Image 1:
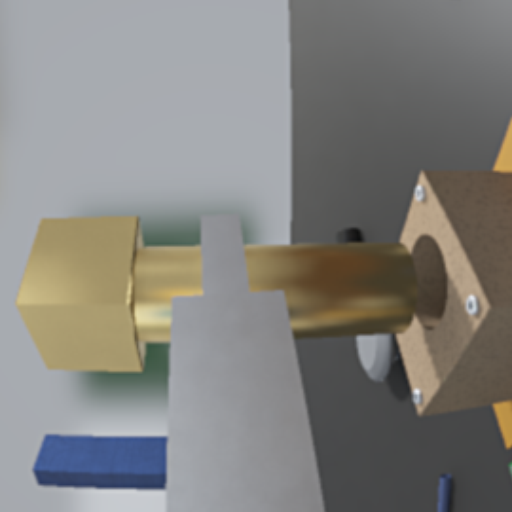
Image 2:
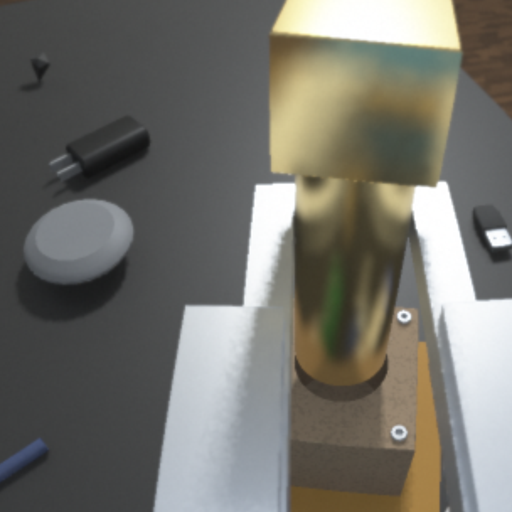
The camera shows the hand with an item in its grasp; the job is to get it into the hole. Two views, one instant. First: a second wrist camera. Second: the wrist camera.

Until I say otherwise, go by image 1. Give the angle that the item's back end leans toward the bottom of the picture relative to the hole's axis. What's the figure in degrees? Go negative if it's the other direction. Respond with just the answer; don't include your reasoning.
-1
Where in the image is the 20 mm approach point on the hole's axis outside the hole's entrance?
(371, 285)
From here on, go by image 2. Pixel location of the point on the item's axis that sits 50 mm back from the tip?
(350, 240)
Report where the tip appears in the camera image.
(340, 347)
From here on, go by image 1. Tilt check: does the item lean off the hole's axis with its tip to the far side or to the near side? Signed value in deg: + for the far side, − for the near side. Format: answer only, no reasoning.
+1
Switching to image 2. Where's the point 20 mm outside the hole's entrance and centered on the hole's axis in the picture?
(343, 327)
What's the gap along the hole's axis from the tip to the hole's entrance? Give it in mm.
10.5 mm
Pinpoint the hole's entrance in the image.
(341, 361)
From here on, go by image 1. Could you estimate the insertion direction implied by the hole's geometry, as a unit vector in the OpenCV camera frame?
[1.00, -0.04, 0.00]
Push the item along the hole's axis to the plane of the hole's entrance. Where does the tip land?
(427, 285)
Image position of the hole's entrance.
(426, 281)
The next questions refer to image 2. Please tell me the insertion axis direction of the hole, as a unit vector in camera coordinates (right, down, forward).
[-0.02, 0.79, 0.61]
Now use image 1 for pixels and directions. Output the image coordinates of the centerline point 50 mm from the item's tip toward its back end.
(249, 292)
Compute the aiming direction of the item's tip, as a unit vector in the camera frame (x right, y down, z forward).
[1.00, -0.02, 0.00]
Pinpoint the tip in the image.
(399, 287)
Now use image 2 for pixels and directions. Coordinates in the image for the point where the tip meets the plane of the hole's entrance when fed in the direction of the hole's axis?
(339, 364)
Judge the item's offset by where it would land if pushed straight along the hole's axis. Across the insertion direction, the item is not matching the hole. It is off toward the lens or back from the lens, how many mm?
Toward the lens, 1.3 mm.
